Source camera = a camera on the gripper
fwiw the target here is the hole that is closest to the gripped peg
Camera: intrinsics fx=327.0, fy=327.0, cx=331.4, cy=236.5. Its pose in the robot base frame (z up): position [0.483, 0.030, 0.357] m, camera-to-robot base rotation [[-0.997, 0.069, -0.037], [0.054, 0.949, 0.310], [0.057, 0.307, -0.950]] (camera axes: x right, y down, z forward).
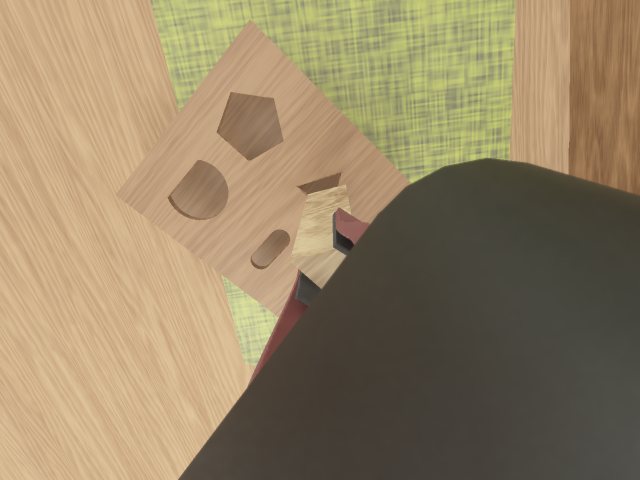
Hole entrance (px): [323, 192]
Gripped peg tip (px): [329, 200]
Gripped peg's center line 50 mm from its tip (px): [329, 220]
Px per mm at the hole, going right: 1.2
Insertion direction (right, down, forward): [-0.06, -0.31, 0.95]
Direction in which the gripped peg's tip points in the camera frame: [0.00, -0.37, 0.93]
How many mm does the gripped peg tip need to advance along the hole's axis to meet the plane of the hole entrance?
Unclear when looking along the axis: roughly 2 to 30 mm. A look from the side would help.
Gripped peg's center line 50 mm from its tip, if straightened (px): [333, 215]
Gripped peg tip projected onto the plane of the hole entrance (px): [328, 196]
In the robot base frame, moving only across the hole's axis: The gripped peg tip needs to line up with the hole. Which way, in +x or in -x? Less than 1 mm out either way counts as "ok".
+x
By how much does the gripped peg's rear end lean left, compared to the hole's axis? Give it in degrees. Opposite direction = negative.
3
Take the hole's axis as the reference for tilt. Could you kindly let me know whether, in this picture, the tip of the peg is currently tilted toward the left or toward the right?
The tip is tilted toward the right.
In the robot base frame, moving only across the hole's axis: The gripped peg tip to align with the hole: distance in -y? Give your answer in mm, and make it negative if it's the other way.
4
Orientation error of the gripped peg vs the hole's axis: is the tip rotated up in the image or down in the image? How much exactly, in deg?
Up, 4°
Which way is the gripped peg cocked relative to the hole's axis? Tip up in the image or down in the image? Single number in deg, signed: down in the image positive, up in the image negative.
-4
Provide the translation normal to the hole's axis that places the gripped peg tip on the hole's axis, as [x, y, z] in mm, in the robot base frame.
[3.9, -3.5, 0.0]
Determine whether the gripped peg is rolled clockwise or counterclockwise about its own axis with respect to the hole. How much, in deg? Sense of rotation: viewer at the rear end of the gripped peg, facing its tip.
Clockwise, 2°
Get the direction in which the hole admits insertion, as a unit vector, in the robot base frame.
[0.00, 0.00, -1.00]
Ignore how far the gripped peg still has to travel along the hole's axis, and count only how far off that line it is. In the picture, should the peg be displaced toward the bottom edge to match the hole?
No
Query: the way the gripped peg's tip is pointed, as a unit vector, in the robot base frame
[-0.06, -0.07, -1.00]
